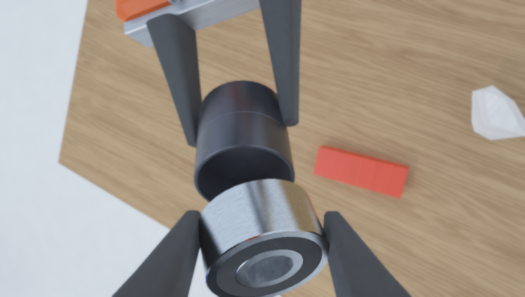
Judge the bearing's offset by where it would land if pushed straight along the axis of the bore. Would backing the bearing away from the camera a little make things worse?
No
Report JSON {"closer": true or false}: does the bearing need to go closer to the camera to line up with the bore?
{"closer": false}
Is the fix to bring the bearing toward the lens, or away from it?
Away from the lens, 13.3 mm.
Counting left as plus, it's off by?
-2.9 mm
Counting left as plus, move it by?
2.9 mm
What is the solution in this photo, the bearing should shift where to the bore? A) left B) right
A
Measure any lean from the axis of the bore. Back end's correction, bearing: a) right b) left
b
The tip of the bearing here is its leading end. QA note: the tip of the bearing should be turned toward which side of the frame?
Right
